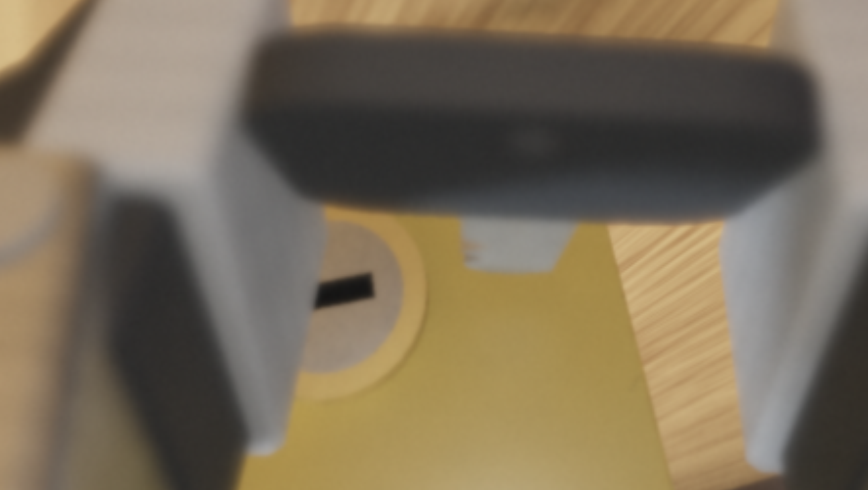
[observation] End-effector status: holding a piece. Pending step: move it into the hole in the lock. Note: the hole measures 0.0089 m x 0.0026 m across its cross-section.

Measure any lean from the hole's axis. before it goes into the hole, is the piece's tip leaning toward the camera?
no
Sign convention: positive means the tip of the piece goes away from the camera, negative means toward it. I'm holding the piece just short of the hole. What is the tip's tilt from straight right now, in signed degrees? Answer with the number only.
8.5
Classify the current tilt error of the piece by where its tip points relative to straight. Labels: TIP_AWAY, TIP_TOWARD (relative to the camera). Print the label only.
TIP_AWAY
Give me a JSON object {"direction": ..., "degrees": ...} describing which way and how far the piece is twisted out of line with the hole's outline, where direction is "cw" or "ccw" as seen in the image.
{"direction": "cw", "degrees": 13.8}
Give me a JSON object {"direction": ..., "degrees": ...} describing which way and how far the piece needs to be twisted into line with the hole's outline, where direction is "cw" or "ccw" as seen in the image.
{"direction": "ccw", "degrees": 13.8}
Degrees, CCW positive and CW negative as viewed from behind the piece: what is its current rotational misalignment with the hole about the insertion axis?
-13.8°
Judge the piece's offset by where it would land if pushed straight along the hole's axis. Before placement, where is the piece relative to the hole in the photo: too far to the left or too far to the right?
It's too far to the right.
